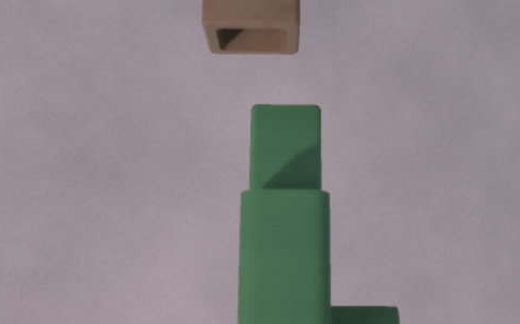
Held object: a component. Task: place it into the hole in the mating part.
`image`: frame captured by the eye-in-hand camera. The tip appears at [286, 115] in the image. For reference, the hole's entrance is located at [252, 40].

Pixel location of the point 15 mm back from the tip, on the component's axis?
[285, 224]
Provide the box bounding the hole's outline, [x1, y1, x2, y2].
[215, 28, 286, 51]
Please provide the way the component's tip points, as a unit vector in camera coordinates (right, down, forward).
[0.01, -0.94, 0.33]
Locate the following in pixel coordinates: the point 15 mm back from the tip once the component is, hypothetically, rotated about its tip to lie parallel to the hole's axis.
[285, 226]
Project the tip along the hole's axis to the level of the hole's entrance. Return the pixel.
[286, 35]
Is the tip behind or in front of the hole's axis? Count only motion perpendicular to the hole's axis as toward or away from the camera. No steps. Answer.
in front
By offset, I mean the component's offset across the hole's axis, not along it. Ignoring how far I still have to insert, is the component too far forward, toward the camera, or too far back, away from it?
It's too far forward.
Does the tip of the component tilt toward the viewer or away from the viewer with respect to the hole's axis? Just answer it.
away
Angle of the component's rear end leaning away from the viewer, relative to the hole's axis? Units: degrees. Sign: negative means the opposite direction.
-6
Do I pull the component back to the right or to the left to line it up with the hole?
left
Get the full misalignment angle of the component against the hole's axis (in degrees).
6
